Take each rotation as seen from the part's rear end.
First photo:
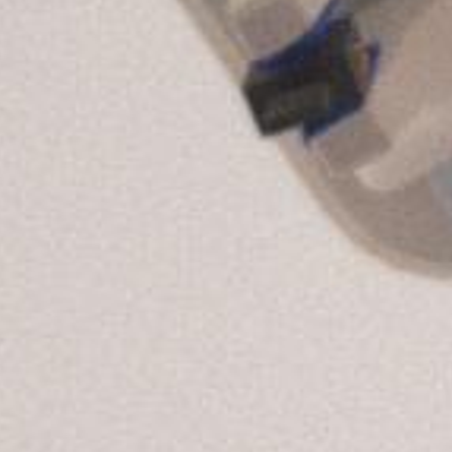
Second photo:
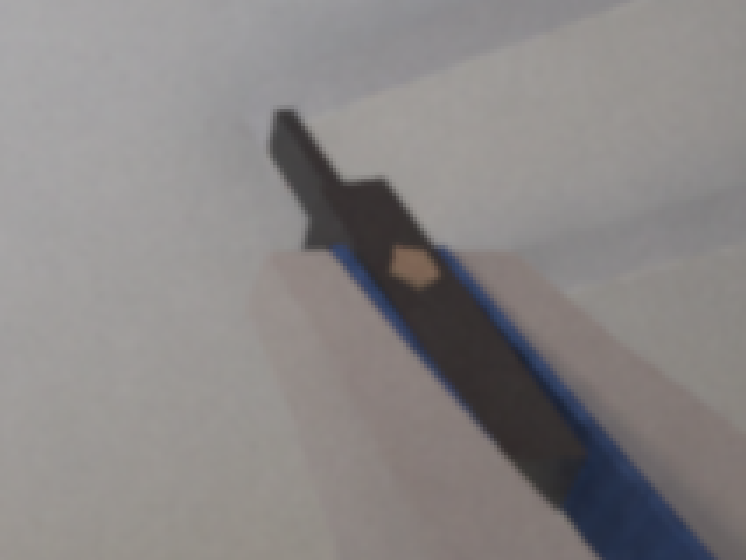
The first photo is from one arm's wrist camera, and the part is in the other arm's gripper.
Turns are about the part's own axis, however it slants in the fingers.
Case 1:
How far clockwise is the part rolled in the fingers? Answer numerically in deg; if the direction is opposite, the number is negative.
-11
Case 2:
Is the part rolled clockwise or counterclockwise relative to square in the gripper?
counterclockwise
